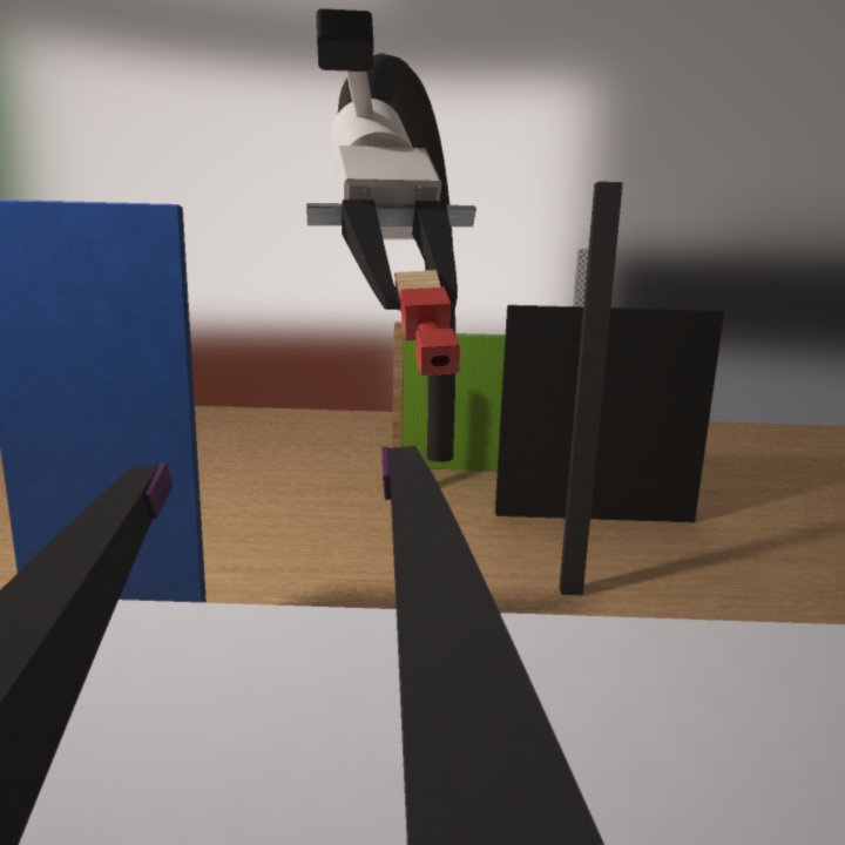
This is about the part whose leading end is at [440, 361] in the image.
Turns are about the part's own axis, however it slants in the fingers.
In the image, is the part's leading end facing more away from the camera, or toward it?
toward
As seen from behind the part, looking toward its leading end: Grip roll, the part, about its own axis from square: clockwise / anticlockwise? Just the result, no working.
clockwise
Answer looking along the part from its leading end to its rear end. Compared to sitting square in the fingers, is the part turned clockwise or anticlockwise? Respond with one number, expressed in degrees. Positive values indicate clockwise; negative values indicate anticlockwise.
-3.8
